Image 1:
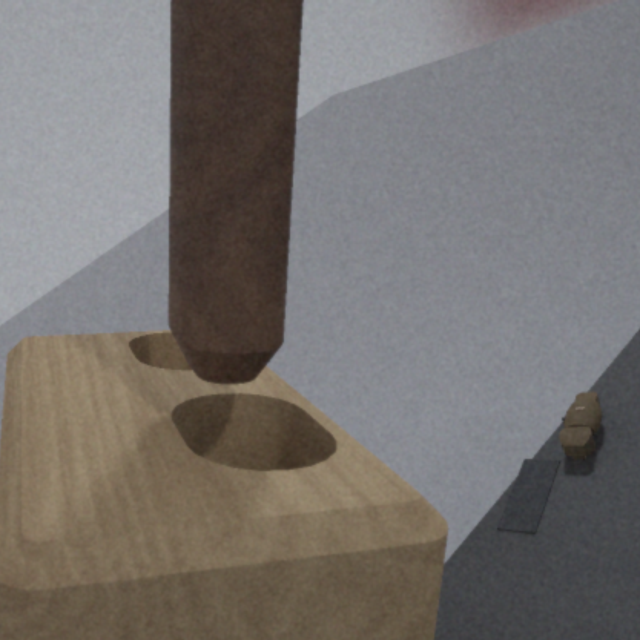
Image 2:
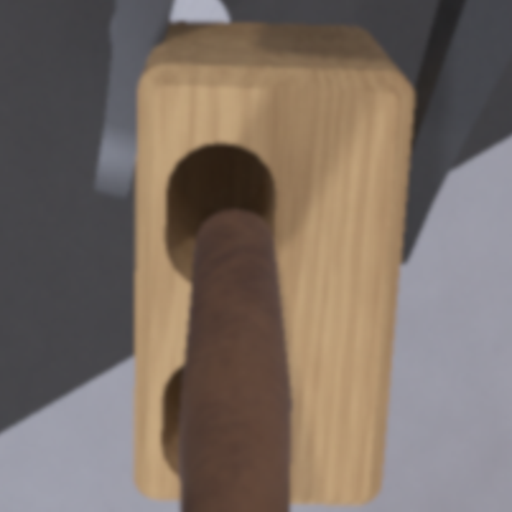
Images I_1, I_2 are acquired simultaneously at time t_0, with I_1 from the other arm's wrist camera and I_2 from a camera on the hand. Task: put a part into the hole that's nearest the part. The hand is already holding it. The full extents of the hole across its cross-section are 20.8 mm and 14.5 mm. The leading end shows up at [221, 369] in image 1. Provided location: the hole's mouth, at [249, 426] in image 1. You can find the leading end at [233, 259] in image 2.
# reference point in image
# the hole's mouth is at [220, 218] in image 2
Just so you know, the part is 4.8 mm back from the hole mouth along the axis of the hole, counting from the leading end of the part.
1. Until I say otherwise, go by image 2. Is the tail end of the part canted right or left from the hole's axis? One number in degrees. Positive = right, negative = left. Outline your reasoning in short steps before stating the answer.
Leading end at [233, 259]
50 mm back along its center line: [235, 461]
If it were straight, that would be at [239, 461]
The difference has a component of 4.1 px left
At about 11.62 px/mm, that's 4.1 / 11.62 = 0.4 mm
Its tail end leans asin(0.4 / 50) = 0° that way
=> 0

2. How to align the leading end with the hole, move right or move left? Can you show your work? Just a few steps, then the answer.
Leading end at [233, 259], hole at [220, 218]
Gap along the axis ≈ 4.8 mm
Pushed straight in, it lands at [233, 247]
Its miss has a component of 12.7 px right
Scale that way ≈ 7.57 px/mm
Offset = 12.7 / 7.57 = 1.7 mm
=> left

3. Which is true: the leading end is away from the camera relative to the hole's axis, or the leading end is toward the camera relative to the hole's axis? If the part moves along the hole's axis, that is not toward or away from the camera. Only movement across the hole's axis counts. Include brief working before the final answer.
Image 2: leading end at [233, 259], hole at [220, 218]
Image 1: leading end at [221, 369], hole at [249, 426]
Let g be the gap along the axis, d the offset away from image 2's camera, and s the offset to the right in image 2
s ≈ 1.7 mm
In image 2 it looks 5.4 mm out along the axis: 0.31 g + 0.95 d - 0.02 s = 5.4
In image 1 it looks 5.7 mm out along the axis: 0.93 g + 0.34 d - 0.13 s = 5.7
Solving: g = 4.9 mm, d = 4.1 mm
=> away

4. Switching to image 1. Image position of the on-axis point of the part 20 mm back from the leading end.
[228, 168]

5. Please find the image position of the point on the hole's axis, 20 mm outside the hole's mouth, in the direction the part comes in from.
[257, 223]

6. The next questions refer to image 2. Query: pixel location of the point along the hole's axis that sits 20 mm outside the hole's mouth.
[219, 272]

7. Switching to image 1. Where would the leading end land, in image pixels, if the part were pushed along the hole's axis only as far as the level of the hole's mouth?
[220, 413]
